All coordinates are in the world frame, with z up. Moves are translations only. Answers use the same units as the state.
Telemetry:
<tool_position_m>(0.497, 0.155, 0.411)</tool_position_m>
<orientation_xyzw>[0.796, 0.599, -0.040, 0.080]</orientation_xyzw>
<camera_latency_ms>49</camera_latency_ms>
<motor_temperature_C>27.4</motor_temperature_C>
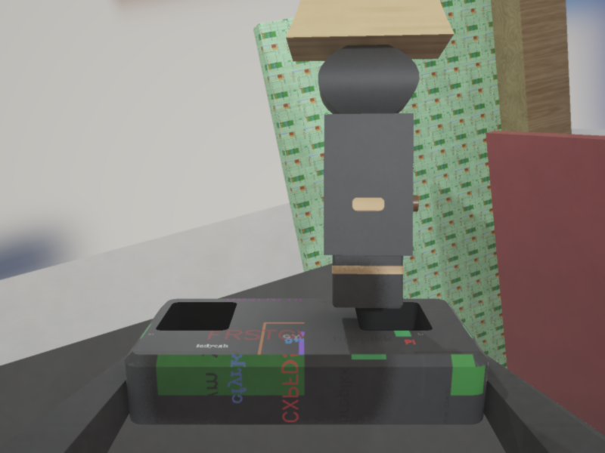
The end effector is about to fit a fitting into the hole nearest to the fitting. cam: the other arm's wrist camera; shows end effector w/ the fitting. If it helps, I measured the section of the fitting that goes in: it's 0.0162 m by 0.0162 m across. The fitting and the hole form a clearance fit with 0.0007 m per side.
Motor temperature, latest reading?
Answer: 27.4 C
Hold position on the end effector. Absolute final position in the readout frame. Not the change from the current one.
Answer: (0.497, 0.155, 0.411)
